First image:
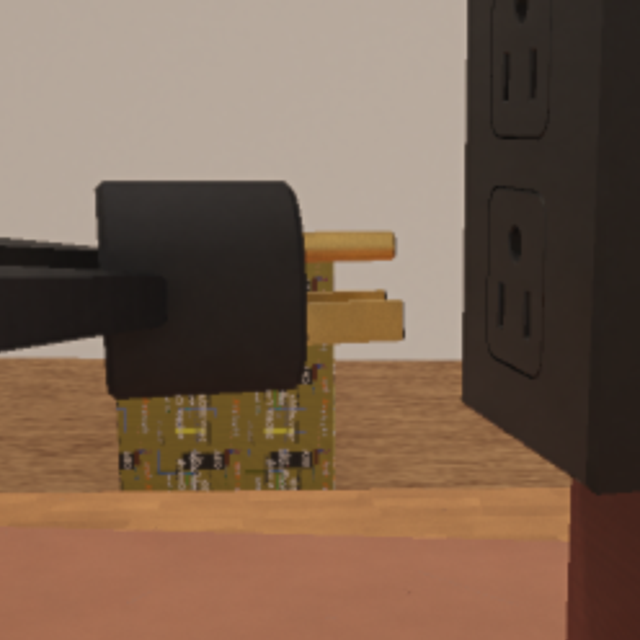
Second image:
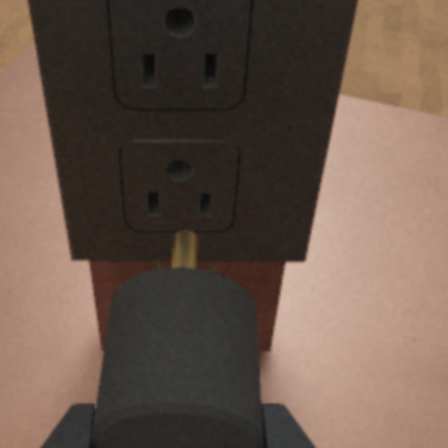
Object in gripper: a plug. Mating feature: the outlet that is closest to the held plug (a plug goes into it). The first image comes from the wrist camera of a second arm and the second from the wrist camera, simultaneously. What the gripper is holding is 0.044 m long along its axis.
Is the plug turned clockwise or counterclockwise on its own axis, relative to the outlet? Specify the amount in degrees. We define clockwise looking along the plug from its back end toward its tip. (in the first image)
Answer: 0 degrees
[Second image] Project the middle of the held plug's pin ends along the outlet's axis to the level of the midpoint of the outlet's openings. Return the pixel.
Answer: [185, 189]
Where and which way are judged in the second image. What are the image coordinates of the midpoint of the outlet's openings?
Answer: [179, 189]
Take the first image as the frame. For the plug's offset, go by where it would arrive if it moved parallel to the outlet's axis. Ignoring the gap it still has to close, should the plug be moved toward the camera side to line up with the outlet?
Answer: No
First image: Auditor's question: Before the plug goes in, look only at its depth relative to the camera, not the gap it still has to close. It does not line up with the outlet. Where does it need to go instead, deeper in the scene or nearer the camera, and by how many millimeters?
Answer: Deeper in the scene, 1.4 mm
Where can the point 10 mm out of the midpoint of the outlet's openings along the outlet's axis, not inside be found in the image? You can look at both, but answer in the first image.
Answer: [456, 280]
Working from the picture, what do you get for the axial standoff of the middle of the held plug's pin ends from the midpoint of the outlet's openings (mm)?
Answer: 20.8 mm
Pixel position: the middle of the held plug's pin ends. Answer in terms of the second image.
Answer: [185, 254]
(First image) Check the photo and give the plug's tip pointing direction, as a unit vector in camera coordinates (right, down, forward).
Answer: [0.94, -0.06, 0.34]
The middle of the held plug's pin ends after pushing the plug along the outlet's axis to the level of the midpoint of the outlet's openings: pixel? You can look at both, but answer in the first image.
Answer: [516, 280]
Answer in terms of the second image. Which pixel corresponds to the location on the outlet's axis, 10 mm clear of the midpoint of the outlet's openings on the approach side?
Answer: [179, 218]
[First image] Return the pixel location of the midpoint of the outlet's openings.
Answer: [514, 279]
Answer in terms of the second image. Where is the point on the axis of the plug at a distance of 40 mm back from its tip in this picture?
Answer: [177, 433]
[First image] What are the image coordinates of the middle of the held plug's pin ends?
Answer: [394, 282]
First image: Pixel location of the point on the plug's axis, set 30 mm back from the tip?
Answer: [199, 288]
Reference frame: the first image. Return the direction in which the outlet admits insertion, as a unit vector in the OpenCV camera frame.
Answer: [0.93, -0.04, 0.37]
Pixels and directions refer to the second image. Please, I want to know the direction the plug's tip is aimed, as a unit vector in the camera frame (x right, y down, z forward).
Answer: [0.04, -0.68, 0.73]
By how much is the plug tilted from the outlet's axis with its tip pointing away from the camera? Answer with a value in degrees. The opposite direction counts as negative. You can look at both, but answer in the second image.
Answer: -1
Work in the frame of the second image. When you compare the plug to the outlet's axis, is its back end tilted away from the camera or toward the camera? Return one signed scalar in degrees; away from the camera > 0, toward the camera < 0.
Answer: 1
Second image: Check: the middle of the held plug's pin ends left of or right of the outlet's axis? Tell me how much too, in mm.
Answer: right, 1.4 mm
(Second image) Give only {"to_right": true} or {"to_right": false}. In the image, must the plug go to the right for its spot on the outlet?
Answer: {"to_right": false}
